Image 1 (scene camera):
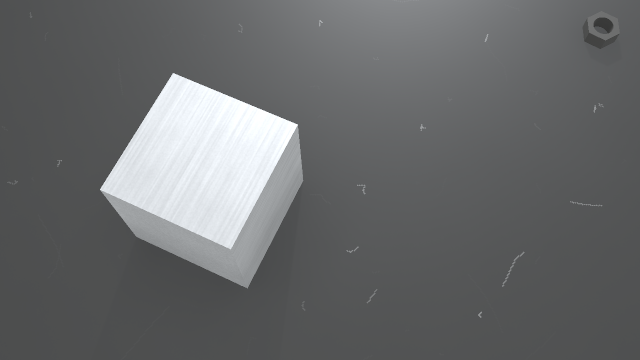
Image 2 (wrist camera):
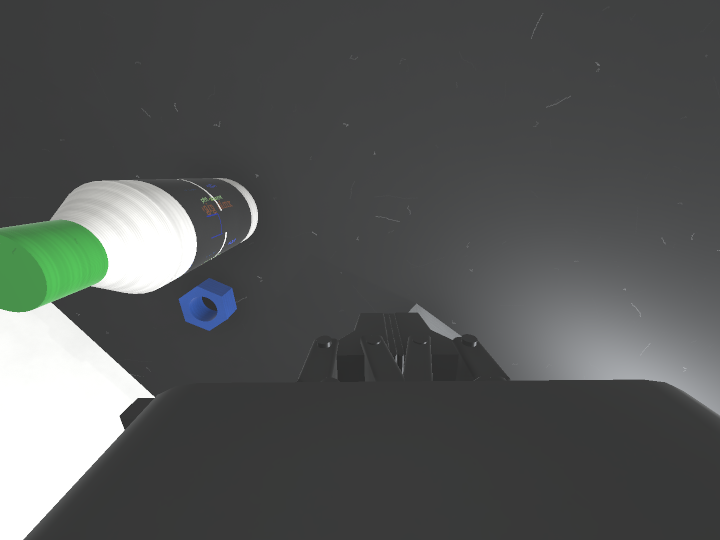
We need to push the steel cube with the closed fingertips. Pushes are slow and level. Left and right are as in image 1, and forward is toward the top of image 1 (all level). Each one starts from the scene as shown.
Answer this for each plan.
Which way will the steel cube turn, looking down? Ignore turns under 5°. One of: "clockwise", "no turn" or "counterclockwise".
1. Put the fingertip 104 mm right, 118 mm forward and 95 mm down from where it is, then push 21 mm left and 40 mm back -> counterclockwise
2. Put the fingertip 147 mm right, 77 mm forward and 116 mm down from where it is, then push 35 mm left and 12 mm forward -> counterclockwise
